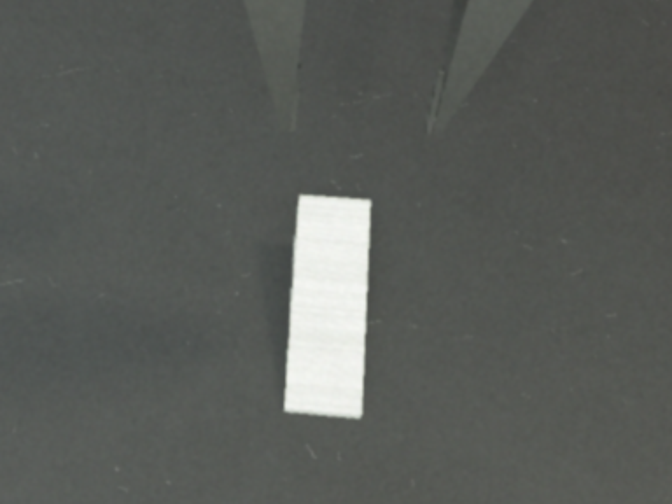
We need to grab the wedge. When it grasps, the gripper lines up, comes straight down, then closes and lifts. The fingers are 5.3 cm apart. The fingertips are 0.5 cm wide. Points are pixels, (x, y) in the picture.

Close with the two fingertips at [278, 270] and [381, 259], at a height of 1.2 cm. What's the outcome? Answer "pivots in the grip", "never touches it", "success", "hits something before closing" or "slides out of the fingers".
success
